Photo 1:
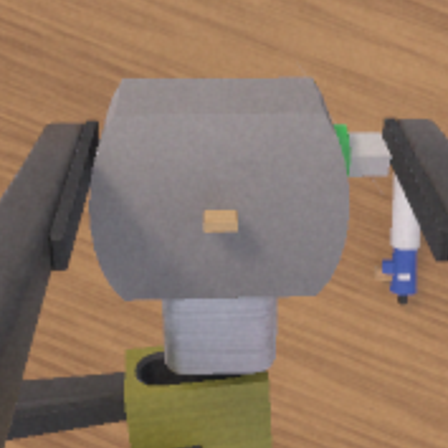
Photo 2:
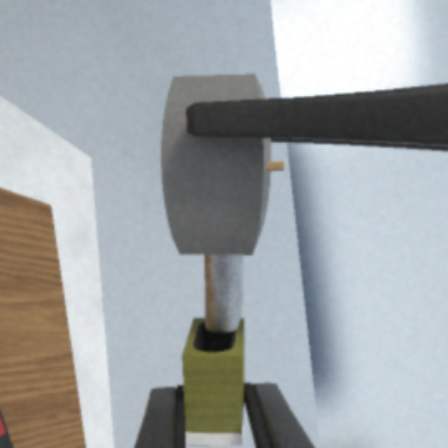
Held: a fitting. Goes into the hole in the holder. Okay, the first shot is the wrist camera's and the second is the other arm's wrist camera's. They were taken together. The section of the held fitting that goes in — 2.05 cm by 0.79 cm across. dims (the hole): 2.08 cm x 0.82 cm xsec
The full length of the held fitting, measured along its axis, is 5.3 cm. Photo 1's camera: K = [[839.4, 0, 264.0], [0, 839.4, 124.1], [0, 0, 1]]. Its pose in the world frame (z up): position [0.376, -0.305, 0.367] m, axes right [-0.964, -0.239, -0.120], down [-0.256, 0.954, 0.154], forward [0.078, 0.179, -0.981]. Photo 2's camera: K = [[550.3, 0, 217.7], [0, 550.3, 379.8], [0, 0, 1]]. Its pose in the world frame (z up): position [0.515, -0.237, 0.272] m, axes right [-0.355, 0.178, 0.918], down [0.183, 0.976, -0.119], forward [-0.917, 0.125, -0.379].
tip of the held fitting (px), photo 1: [220, 360]
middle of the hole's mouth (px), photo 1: [195, 364]
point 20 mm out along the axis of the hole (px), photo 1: [187, 274]
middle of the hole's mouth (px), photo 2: [215, 334]
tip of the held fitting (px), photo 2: [224, 320]
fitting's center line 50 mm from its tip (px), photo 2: [223, 97]
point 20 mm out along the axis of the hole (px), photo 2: [213, 253]
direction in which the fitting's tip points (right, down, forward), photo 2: [0.01, 0.92, 0.38]
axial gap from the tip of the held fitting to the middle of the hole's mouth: 2 mm
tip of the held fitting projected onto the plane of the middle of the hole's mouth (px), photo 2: [224, 328]
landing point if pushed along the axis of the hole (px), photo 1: [220, 369]
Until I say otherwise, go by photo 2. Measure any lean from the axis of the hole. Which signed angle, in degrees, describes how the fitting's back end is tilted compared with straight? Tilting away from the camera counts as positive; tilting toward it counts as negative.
+3°
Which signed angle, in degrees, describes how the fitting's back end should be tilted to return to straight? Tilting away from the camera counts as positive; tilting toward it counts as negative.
-3°
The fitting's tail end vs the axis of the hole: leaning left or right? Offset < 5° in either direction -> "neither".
neither
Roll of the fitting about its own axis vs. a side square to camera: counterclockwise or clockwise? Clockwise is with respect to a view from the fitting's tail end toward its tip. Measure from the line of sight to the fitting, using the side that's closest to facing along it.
clockwise
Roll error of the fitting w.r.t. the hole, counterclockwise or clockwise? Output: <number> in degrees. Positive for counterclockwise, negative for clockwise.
-3
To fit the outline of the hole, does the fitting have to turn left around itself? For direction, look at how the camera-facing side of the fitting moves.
no
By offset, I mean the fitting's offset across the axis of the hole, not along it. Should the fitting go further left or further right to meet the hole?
left
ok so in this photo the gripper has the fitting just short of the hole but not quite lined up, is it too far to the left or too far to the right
too far to the right
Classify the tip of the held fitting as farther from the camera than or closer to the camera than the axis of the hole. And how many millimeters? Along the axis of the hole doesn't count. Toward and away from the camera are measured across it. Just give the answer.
farther, 4 mm
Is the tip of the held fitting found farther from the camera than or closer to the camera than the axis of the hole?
farther
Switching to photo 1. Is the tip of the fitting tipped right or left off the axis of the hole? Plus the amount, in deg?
left, 3°
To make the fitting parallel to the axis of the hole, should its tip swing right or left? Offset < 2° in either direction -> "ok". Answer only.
right
